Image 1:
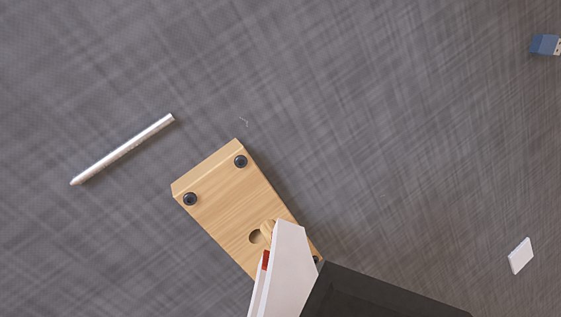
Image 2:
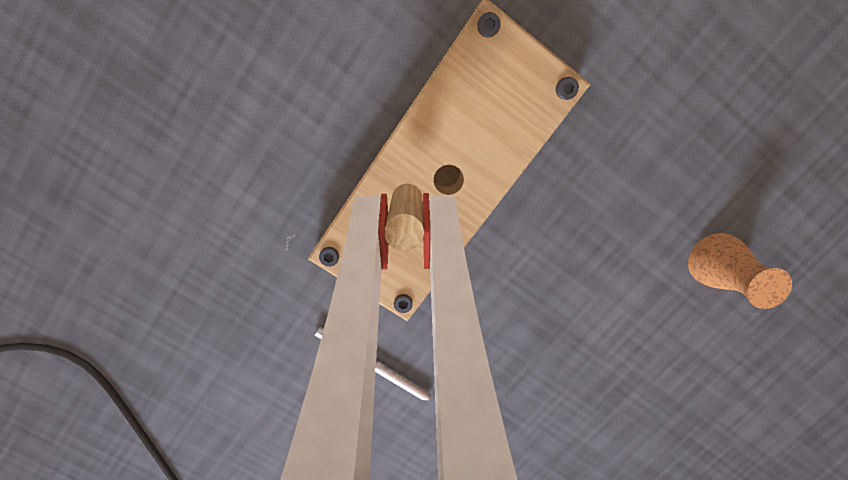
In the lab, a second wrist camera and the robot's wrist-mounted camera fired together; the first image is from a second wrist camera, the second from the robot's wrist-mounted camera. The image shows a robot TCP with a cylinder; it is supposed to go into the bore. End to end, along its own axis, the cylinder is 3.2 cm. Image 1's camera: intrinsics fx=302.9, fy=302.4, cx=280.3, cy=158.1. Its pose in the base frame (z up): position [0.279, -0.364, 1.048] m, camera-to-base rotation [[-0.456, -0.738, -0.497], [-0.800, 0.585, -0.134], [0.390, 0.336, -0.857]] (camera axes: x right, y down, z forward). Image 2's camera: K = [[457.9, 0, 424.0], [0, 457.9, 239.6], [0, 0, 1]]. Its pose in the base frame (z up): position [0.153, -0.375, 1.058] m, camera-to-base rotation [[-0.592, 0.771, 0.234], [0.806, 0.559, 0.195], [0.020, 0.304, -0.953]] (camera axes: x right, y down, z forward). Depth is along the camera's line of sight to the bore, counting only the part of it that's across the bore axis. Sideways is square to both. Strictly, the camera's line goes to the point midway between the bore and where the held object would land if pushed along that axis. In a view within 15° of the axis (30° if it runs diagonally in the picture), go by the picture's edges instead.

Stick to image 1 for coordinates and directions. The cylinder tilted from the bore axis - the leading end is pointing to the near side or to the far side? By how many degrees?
far side, 2°
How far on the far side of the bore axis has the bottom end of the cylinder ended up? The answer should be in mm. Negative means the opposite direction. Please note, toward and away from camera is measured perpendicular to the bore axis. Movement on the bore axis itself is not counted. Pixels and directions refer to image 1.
-11.2
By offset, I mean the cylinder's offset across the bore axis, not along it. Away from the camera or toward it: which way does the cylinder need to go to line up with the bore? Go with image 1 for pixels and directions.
away
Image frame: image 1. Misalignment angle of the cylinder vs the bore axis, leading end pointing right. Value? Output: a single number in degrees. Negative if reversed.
1
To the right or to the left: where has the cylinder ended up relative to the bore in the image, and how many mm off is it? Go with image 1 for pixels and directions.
To the right, 7.7 mm
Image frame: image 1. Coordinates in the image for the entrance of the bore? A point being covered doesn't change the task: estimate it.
[257, 236]
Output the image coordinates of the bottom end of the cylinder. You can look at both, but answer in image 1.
[268, 227]
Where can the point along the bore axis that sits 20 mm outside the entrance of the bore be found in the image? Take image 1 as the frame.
[269, 258]
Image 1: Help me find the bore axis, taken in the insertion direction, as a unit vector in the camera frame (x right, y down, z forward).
[-0.39, -0.34, 0.86]
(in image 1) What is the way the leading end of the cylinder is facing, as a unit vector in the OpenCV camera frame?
[-0.36, -0.32, 0.87]
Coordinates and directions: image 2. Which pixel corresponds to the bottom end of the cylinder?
[407, 198]
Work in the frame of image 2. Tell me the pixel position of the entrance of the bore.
[448, 179]
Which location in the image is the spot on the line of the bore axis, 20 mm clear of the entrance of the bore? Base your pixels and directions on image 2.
[453, 192]
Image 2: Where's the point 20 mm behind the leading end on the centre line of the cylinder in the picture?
[405, 218]
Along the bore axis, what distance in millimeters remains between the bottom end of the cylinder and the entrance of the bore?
12.6 mm
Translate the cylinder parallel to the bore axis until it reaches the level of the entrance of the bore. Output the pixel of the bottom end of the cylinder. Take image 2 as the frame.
[407, 190]
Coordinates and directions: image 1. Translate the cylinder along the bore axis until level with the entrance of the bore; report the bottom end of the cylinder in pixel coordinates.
[260, 214]
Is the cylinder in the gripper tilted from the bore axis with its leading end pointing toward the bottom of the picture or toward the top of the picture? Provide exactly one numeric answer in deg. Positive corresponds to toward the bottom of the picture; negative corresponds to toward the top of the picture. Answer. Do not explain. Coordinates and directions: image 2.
-2
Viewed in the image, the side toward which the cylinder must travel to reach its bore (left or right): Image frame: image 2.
Right
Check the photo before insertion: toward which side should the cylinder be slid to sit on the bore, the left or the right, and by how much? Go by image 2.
The right, 13.2 mm
